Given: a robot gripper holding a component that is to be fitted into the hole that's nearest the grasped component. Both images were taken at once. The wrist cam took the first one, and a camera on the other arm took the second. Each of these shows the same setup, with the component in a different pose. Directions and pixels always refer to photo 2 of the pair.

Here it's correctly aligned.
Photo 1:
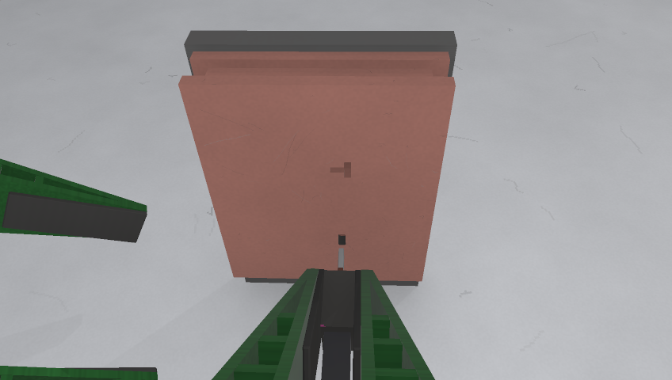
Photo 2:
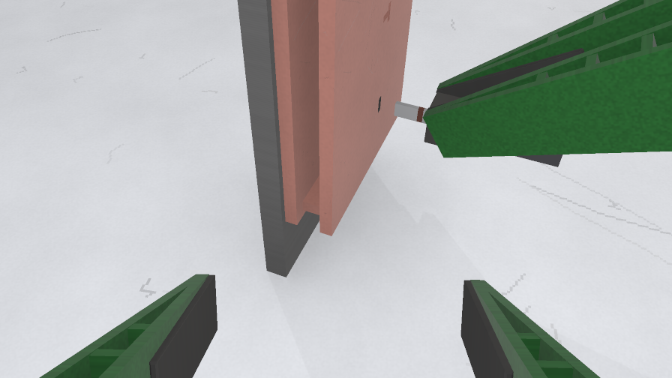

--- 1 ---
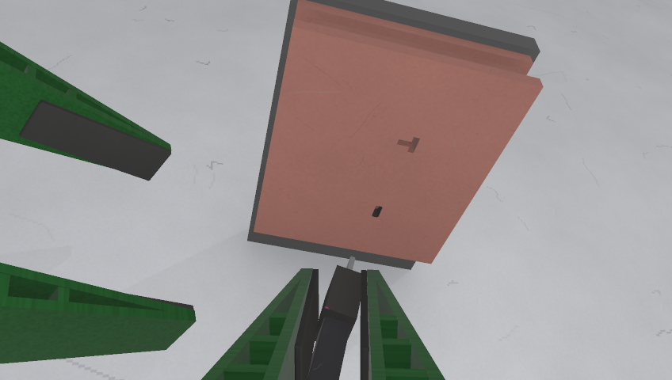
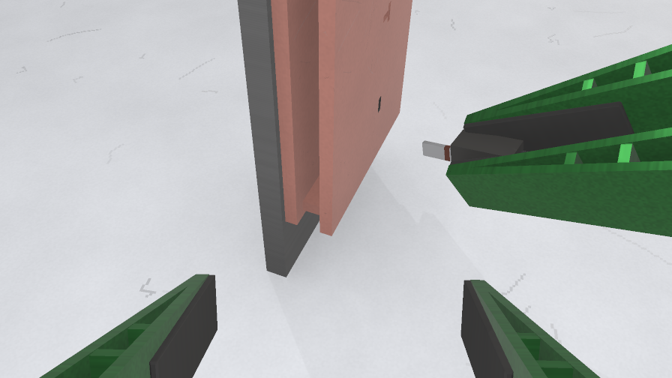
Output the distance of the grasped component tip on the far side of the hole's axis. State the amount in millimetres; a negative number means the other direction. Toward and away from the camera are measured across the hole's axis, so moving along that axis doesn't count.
-0.8
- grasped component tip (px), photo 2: (423, 147)
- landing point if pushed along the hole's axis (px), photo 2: (371, 134)
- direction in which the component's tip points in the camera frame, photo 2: [-0.81, -0.23, 0.53]

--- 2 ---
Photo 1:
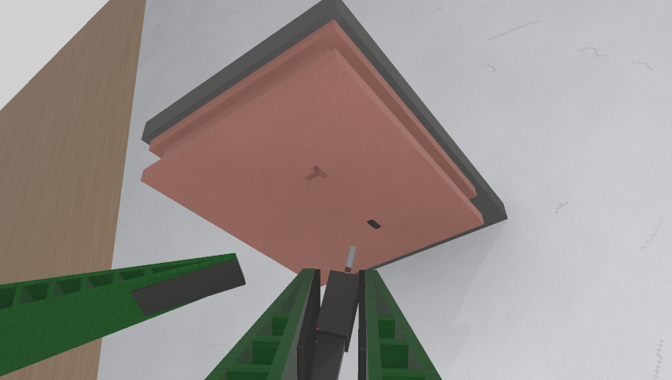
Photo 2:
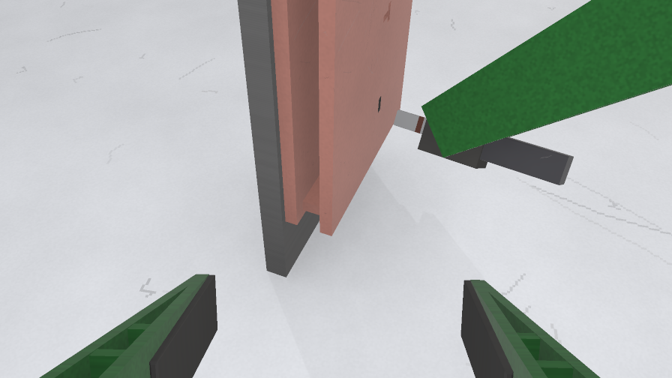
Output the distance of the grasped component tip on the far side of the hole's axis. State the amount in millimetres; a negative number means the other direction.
-5.5
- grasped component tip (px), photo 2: (396, 117)
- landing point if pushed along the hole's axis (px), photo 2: (372, 111)
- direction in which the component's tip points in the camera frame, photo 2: [-0.81, -0.33, 0.48]
